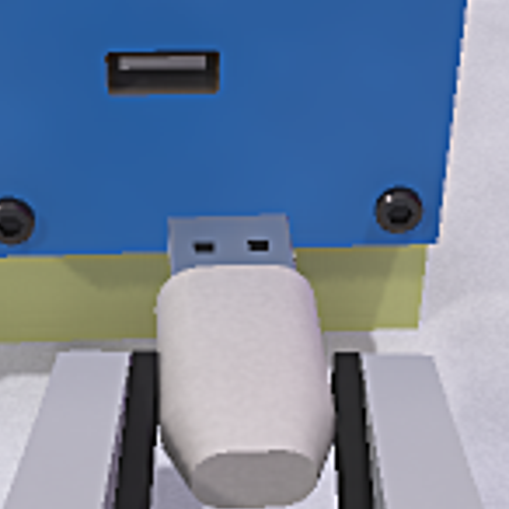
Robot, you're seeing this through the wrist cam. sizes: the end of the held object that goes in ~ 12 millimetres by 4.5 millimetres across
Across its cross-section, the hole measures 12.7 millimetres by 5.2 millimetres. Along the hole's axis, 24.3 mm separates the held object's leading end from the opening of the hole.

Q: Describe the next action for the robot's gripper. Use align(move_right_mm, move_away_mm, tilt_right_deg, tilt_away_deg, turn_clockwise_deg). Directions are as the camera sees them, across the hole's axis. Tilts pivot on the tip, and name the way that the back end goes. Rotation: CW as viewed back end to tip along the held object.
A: align(-5.5, -6.1, 0, 0, 0)
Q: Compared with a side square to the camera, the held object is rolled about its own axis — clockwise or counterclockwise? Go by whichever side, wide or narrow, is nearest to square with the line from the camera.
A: clockwise
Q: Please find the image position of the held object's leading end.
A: (227, 233)
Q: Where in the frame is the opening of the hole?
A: (163, 73)
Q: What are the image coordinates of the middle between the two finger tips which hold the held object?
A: (245, 371)
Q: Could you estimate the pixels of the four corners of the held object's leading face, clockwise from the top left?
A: (168, 216), (287, 213), (286, 250), (169, 254)
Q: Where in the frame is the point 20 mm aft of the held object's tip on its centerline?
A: (240, 354)
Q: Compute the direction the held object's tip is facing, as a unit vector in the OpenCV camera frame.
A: [-0.08, -0.67, 0.74]
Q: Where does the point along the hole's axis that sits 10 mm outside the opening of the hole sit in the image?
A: (165, 115)
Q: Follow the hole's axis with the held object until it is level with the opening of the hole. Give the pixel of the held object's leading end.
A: (215, 119)
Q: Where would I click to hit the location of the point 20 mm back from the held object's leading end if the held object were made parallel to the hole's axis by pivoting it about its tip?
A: (240, 354)
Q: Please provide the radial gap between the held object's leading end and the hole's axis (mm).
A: 8.3
